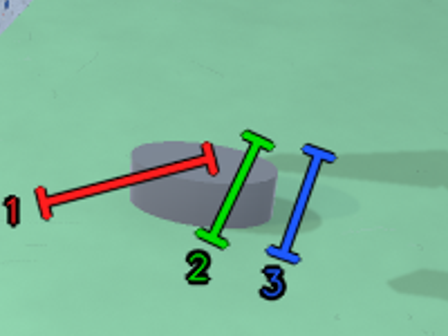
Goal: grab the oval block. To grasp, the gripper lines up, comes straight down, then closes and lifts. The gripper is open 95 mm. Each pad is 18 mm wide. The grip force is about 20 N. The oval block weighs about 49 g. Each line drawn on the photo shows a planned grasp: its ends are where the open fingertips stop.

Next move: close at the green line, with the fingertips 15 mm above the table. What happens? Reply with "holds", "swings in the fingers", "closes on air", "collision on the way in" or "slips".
holds
